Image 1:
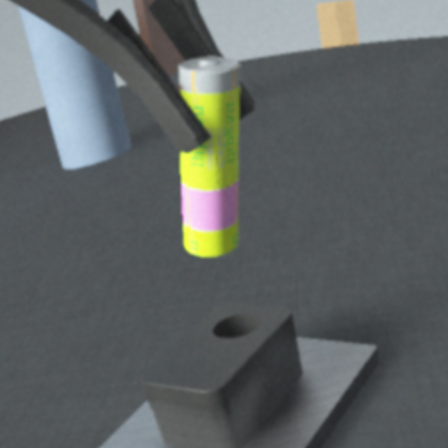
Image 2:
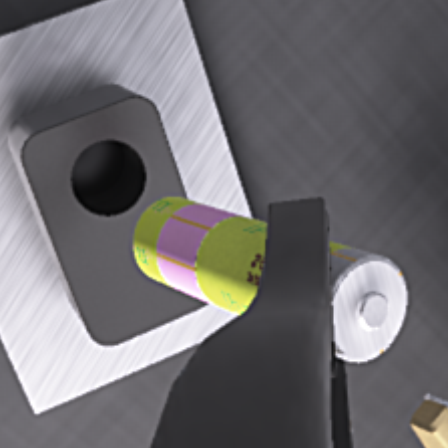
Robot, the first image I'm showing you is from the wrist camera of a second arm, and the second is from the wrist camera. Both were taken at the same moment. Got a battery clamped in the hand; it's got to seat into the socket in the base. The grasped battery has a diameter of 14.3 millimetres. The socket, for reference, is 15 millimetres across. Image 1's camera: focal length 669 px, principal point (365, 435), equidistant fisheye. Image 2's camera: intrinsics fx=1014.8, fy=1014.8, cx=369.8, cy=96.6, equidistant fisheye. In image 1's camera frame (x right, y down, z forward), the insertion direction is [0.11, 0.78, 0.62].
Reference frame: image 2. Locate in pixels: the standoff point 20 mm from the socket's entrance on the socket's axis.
(133, 200)
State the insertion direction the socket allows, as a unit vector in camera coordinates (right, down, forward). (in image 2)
[-0.45, -0.12, 0.88]
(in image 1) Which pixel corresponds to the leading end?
(211, 243)
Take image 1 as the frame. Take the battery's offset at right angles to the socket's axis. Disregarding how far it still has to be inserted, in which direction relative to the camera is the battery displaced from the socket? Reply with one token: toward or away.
toward
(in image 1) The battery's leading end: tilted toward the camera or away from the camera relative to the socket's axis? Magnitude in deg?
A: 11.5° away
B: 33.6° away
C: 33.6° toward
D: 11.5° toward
A
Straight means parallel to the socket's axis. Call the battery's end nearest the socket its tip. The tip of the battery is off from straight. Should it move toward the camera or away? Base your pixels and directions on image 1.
toward
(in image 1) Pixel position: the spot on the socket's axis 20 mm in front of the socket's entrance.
(222, 264)
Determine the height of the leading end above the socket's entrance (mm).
29
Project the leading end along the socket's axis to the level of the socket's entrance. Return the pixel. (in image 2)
(129, 201)
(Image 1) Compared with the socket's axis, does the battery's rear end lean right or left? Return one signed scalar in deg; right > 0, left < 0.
+9.6
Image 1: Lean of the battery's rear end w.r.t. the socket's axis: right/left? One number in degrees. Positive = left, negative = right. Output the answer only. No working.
-9.6
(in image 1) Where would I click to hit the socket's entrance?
(236, 325)
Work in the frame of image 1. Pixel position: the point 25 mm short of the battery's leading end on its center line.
(209, 159)
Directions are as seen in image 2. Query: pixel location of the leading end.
(169, 238)
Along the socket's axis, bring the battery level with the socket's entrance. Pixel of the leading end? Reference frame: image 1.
(233, 335)
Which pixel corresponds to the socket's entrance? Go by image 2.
(108, 178)
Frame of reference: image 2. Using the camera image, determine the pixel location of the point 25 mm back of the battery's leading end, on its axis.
(255, 270)
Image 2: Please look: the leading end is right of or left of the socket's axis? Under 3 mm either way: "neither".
Right
